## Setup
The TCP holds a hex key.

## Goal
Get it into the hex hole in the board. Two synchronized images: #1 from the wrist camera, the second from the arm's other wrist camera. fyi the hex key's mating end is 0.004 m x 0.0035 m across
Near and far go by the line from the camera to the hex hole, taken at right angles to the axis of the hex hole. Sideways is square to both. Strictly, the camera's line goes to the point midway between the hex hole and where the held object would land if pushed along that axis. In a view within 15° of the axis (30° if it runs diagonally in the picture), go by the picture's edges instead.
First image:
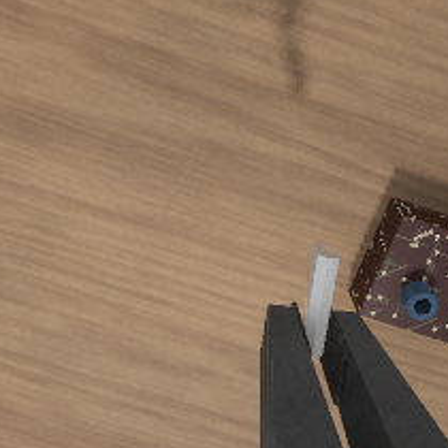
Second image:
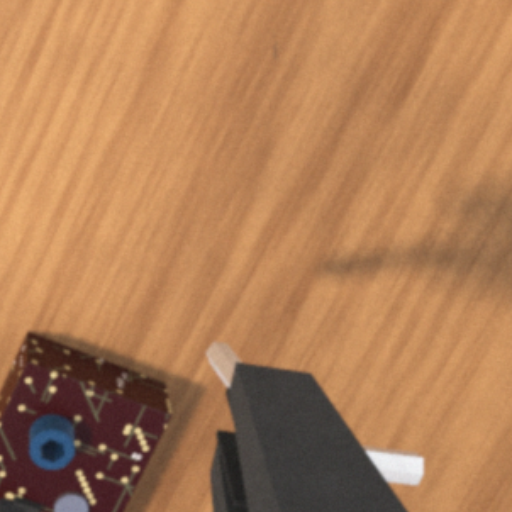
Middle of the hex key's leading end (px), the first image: [317, 250]
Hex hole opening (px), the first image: [422, 306]
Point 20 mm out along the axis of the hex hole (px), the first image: [446, 348]
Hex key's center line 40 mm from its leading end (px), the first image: [314, 329]
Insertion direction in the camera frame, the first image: [-0.02, -0.33, 0.94]
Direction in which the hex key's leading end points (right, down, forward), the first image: [0.16, -0.26, 0.95]
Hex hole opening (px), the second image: [52, 451]
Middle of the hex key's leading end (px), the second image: [218, 353]
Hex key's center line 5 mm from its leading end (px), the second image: [225, 362]
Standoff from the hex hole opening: 19.7 mm
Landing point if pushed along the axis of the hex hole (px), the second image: [203, 301]
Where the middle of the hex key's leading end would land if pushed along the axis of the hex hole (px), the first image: [303, 215]
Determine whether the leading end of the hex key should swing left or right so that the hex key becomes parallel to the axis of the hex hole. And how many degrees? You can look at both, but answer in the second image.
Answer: Right, 6°
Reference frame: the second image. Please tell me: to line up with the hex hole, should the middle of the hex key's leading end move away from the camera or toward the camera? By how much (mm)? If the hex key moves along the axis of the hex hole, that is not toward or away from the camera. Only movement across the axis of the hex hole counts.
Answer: Away, 24.3 mm
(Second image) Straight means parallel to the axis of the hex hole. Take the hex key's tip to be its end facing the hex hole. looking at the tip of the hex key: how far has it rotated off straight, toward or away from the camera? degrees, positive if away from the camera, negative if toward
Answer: +9°
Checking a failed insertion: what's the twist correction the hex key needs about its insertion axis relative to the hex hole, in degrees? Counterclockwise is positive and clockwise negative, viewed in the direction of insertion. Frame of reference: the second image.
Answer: -13°
